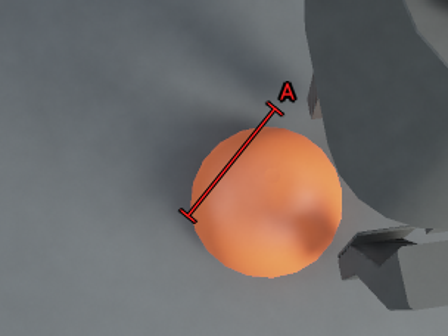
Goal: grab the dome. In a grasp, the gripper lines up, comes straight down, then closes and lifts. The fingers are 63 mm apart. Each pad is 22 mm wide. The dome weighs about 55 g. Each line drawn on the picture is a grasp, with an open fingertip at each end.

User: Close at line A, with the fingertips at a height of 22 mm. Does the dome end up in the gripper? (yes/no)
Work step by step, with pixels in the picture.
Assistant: Open fingertips: (187, 216) and (274, 108)
Way in: clear.
The fingers overlap it by 12 mm from their tips.
They meet a corner or a slope.
That's too steep for friction to hold.
Answer: no
